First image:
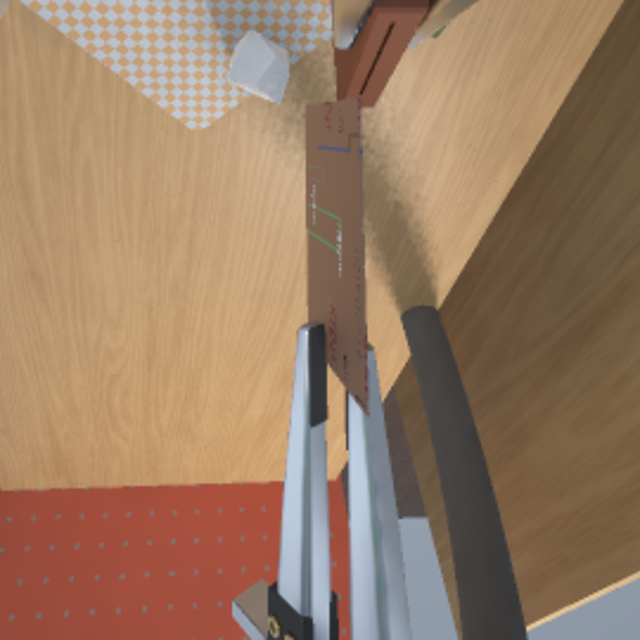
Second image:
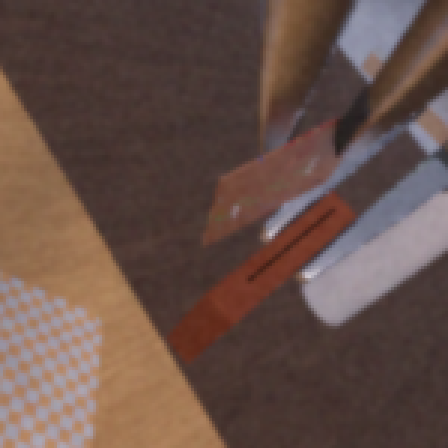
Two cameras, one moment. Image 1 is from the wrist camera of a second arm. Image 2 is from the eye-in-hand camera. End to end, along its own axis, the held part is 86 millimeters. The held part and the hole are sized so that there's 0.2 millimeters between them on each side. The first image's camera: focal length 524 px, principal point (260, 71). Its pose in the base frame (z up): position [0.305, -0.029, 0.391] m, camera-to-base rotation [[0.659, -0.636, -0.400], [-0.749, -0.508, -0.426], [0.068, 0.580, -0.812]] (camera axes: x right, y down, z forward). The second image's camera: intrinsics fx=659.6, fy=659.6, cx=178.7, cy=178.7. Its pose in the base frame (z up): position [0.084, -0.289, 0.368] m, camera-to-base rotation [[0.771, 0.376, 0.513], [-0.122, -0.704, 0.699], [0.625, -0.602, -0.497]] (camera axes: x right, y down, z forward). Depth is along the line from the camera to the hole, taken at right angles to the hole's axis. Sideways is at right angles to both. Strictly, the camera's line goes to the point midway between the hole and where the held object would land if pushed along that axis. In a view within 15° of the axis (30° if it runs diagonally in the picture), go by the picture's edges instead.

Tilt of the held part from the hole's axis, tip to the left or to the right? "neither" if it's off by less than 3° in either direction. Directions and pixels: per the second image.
neither
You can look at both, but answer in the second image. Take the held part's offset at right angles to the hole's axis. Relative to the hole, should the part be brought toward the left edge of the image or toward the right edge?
It should be brought toward the right edge.
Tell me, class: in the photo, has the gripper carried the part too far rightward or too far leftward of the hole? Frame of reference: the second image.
It has carried it too far leftward.
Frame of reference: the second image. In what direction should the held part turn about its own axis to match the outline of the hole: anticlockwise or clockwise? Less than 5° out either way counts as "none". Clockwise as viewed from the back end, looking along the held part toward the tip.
anticlockwise
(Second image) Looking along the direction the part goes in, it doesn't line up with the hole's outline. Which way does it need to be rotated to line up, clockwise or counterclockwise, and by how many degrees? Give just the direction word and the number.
counterclockwise 12
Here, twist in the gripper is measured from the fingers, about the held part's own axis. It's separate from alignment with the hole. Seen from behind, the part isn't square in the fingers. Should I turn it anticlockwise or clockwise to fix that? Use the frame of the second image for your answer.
clockwise
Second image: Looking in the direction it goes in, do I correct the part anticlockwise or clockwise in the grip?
clockwise
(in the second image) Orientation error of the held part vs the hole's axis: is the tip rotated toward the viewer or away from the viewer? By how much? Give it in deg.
19° away
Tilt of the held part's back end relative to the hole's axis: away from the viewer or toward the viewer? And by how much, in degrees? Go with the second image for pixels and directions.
19° toward
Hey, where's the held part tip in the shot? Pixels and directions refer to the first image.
(328, 101)
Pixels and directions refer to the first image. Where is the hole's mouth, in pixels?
(374, 64)
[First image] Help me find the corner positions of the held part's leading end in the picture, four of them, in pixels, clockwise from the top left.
(305, 104), (356, 97), (358, 97), (307, 104)
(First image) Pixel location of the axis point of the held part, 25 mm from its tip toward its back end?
(329, 177)
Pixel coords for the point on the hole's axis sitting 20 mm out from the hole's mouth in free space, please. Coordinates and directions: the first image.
(380, 121)
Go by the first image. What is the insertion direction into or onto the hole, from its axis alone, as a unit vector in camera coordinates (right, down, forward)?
[0.00, -0.91, 0.42]
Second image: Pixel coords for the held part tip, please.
(264, 213)
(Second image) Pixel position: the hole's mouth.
(293, 242)
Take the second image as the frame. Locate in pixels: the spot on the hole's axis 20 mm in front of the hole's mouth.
(315, 221)
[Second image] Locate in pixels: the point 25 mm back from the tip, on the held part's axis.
(275, 195)
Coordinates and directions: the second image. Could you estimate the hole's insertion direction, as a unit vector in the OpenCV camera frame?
[-0.26, 0.48, 0.84]
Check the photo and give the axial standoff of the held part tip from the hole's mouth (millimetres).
10.3
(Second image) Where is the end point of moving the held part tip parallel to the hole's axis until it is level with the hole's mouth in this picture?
(255, 224)
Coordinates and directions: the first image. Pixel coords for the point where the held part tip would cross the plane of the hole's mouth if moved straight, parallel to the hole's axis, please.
(326, 74)
